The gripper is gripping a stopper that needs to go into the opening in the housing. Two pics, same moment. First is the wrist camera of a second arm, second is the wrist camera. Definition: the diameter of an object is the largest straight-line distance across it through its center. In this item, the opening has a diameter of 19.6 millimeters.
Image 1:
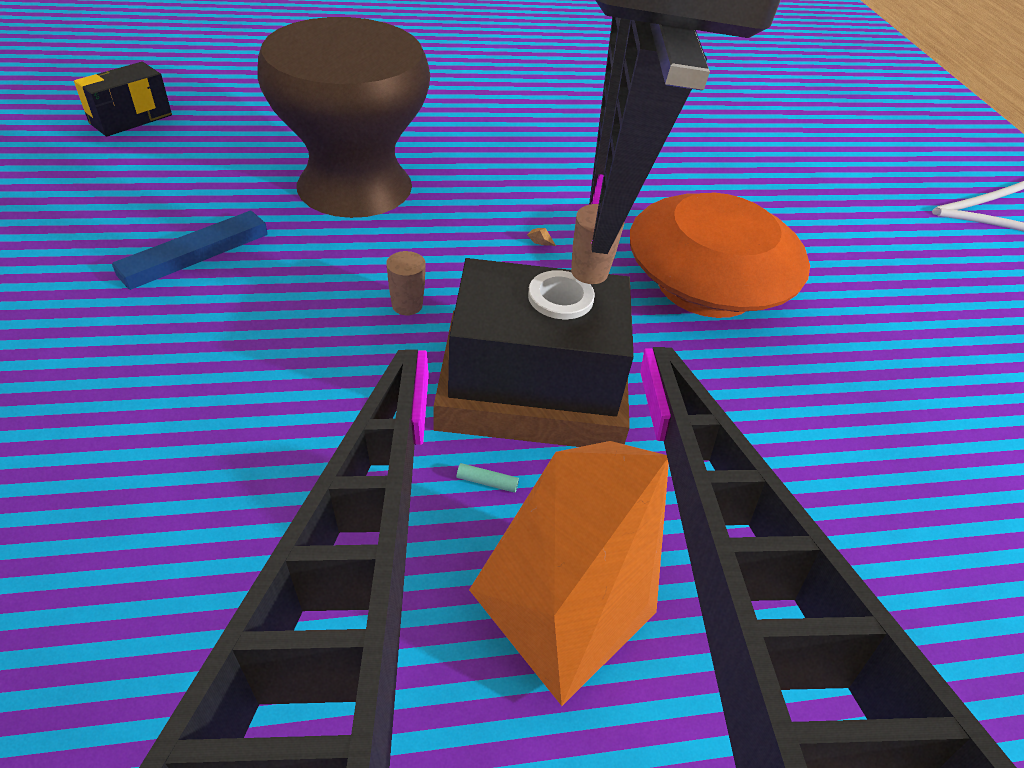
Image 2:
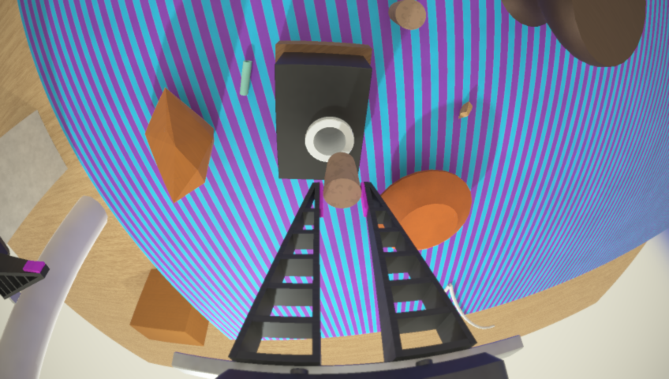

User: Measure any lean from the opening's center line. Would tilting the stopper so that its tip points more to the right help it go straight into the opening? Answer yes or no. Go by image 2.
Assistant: no
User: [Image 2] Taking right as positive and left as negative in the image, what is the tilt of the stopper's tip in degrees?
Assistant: 2°
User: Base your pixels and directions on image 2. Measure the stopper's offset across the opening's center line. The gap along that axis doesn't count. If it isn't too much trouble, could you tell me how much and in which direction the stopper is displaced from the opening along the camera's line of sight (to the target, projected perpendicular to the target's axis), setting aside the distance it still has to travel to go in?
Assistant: 12 mm away from the camera
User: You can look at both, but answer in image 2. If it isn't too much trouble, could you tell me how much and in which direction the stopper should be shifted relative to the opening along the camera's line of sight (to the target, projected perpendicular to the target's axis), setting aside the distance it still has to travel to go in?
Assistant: 12 mm toward the camera
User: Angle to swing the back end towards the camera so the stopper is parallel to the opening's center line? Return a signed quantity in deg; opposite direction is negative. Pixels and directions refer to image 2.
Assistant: 0
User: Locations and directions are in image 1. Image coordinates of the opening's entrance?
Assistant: (561, 290)
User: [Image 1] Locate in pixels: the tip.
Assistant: (589, 271)
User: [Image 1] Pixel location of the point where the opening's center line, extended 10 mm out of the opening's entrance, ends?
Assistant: (564, 272)
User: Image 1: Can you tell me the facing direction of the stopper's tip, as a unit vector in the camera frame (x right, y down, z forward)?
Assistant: [-0.08, 0.67, 0.74]
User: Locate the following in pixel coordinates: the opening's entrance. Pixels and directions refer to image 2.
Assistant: (329, 141)
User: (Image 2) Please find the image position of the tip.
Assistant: (341, 163)
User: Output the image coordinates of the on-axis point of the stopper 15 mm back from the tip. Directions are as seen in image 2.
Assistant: (341, 178)
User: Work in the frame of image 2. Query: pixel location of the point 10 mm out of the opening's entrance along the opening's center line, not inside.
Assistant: (330, 150)
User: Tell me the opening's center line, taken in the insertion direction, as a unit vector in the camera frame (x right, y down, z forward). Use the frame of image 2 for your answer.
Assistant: [-0.04, -0.62, 0.78]
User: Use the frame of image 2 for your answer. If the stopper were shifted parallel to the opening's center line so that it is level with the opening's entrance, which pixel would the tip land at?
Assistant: (340, 158)
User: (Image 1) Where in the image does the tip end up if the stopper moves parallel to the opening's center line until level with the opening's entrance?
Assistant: (587, 282)
